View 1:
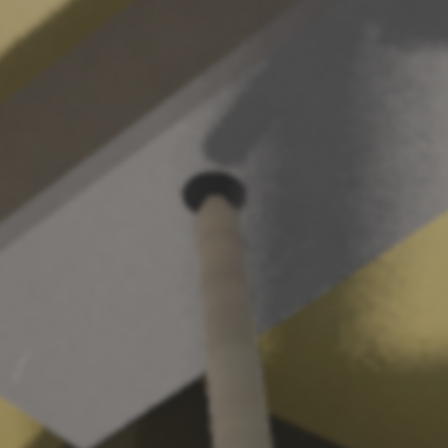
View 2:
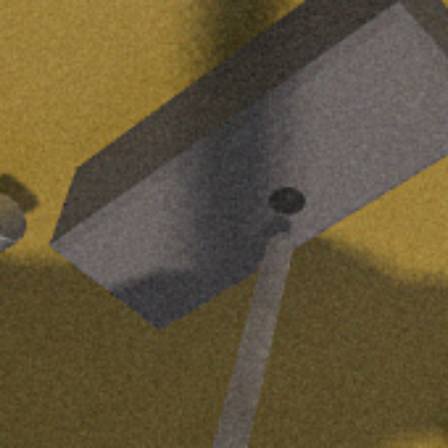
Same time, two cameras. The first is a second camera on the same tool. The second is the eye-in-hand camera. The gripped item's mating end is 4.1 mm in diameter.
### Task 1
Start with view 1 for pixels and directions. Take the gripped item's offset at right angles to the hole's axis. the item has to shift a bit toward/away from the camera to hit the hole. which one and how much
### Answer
away, 3.3 mm
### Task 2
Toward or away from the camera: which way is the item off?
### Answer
Toward the camera
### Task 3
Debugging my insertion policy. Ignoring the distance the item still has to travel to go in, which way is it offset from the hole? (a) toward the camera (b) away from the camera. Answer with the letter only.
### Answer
a
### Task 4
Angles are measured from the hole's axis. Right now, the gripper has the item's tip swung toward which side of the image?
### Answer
Left
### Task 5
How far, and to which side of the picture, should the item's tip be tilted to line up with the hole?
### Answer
8° to the right
